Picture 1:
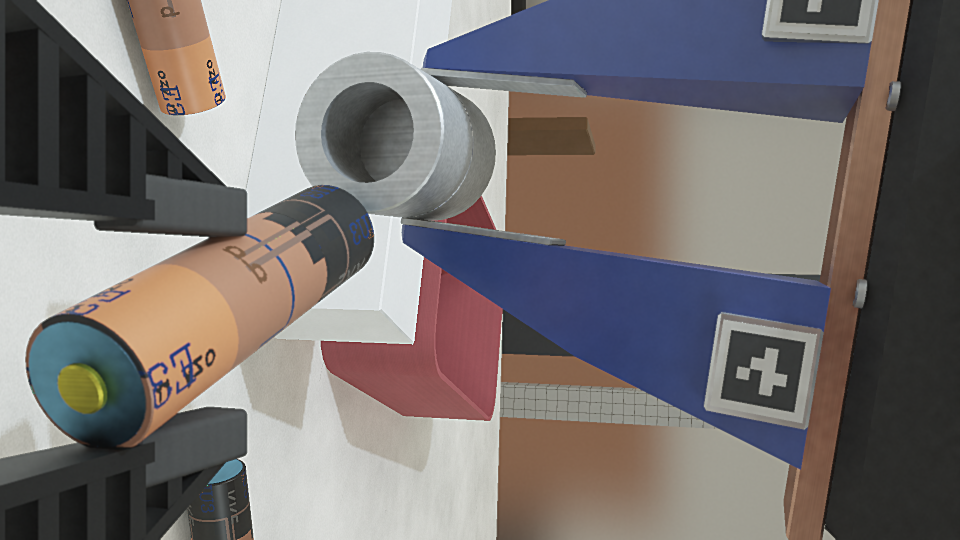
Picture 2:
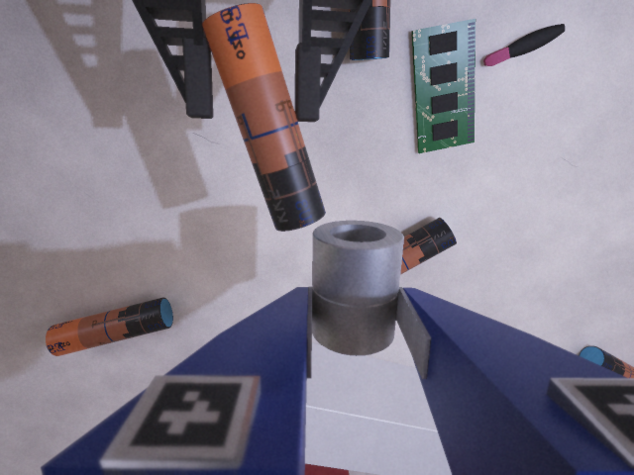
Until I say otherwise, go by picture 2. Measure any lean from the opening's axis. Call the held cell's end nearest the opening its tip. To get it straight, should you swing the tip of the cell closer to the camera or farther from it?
closer
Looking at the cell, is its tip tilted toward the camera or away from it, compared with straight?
away
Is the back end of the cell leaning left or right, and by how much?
Left, 18°
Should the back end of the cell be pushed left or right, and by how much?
Right, 18°
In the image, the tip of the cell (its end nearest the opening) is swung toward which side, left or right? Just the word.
right
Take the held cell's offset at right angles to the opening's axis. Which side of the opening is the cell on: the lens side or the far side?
the far side
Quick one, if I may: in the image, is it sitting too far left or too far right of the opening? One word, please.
left
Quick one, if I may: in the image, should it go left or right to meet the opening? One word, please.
right
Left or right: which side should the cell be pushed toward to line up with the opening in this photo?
right
